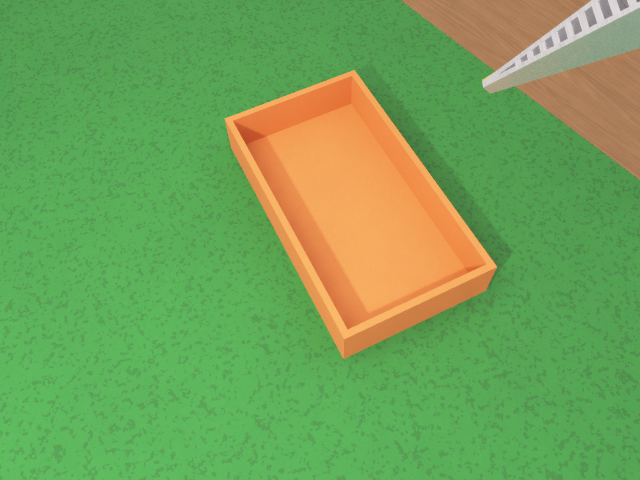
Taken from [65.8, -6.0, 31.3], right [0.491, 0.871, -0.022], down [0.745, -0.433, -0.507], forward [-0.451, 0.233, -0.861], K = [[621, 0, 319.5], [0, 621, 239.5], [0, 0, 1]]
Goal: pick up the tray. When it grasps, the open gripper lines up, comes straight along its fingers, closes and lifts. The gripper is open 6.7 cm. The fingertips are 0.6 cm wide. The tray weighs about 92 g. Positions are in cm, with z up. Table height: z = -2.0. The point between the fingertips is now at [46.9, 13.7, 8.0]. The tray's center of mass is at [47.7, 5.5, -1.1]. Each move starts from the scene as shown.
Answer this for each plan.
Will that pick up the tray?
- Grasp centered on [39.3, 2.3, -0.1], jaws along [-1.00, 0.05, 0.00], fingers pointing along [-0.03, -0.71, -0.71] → Yes.
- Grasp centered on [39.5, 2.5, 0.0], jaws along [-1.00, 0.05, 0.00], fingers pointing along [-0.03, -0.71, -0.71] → Yes.
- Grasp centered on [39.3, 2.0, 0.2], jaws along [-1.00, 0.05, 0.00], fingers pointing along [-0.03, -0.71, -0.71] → Yes.
